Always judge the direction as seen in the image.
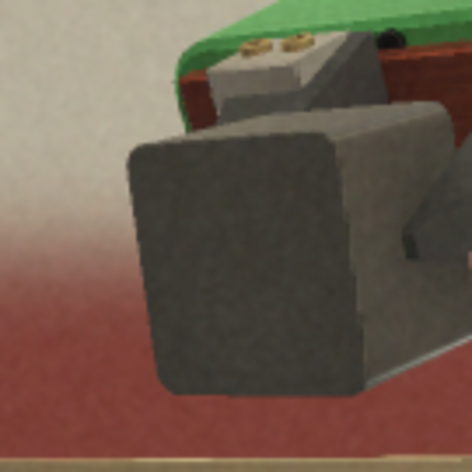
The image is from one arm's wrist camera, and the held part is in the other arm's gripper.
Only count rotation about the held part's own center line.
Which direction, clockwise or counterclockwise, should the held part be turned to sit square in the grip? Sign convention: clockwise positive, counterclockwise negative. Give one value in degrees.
-0.2
